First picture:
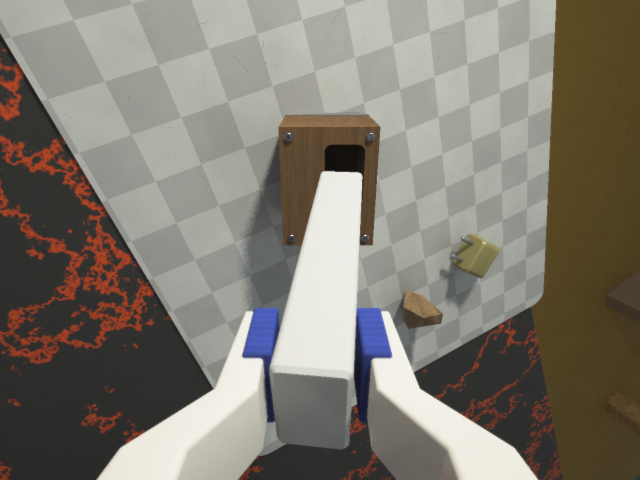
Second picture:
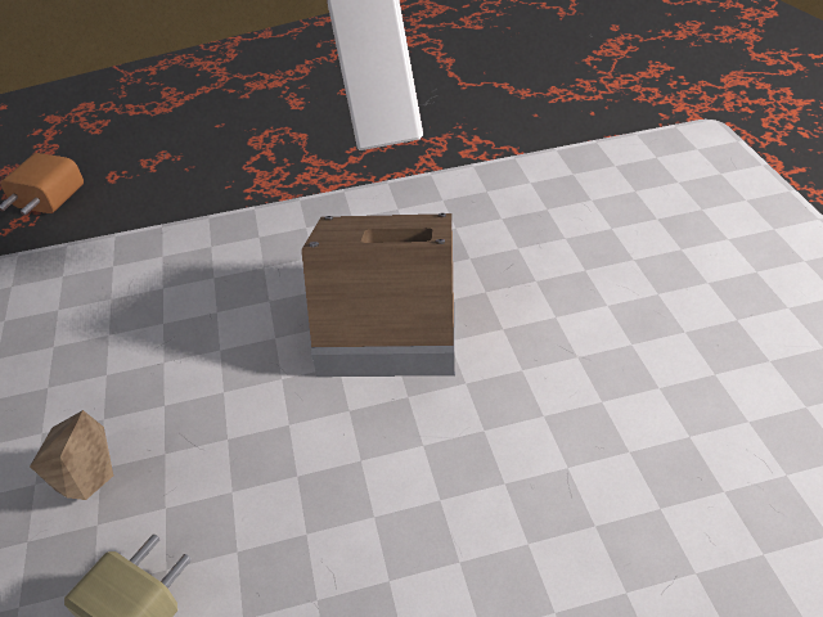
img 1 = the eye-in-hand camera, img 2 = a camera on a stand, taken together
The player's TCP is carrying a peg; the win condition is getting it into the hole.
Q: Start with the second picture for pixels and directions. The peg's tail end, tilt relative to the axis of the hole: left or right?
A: Left
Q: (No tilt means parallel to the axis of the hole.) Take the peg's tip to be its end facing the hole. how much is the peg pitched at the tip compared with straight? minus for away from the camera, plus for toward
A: +7°
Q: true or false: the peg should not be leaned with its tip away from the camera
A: false
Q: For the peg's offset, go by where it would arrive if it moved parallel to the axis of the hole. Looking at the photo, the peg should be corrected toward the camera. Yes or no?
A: Yes
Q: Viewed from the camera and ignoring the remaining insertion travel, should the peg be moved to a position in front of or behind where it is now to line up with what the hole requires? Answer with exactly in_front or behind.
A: in_front
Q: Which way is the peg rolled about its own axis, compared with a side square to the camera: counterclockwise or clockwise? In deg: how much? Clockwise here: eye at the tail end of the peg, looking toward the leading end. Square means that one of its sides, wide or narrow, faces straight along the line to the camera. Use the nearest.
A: 6° clockwise
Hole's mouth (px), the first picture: (344, 175)
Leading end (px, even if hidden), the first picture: (340, 201)
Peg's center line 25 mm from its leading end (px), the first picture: (337, 227)
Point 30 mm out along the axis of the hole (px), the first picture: (347, 189)
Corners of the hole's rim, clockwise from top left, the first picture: (324, 144), (365, 144), (362, 203), (324, 203)
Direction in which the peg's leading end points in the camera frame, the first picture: [0.11, -0.55, 0.83]
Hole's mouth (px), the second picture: (397, 235)
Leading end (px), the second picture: (391, 143)
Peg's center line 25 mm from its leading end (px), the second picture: (381, 92)
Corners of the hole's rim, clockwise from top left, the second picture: (365, 229), (432, 227), (431, 241), (359, 243)
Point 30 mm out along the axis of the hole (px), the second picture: (394, 178)
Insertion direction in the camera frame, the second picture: [0.04, 0.92, 0.39]
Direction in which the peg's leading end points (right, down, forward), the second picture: [0.19, 0.94, 0.27]
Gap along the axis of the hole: 46.4 mm
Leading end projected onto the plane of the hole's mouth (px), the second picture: (395, 232)
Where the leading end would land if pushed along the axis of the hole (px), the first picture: (336, 177)
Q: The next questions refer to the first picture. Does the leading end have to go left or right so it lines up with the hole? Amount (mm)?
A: 4.7 mm right
